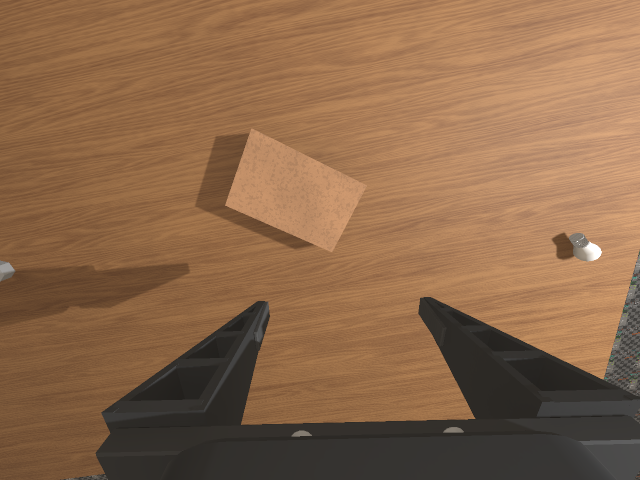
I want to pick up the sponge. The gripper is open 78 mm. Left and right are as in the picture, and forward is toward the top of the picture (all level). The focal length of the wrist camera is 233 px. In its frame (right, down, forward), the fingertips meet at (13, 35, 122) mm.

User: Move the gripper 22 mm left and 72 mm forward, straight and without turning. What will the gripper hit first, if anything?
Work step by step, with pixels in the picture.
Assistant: Path of the gripper's tip: (344, 307) to (297, 162)
Height above the table: 141 mm to 141 mm
Nothing is in the way.
Answer: Nothing

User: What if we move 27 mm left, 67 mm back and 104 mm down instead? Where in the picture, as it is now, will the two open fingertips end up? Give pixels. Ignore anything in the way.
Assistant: (267, 303) and (342, 302)

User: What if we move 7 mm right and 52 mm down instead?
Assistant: (292, 265) and (398, 263)

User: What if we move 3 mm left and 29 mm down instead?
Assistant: (274, 281) and (395, 278)

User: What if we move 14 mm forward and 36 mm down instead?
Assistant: (278, 256) and (398, 253)
